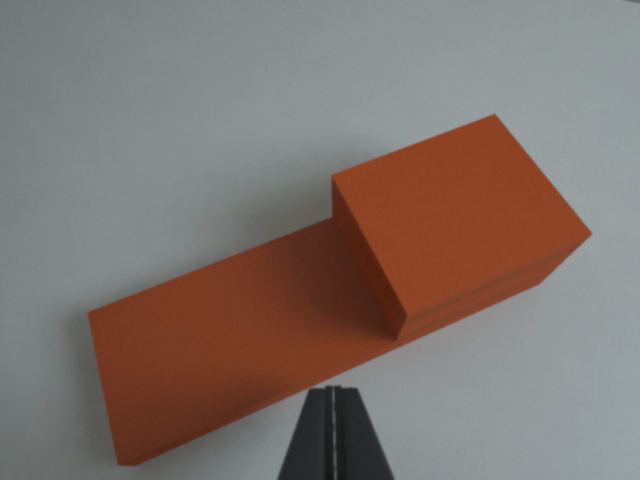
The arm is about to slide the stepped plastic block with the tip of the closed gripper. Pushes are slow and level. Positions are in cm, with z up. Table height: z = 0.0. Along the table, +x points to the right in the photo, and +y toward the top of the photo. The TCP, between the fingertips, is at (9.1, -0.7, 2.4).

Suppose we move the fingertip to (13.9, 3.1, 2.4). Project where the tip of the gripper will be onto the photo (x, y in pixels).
(492, 264)

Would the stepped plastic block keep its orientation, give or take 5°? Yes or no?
No

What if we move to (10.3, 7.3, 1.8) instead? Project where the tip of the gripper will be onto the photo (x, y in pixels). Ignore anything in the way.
(365, 167)
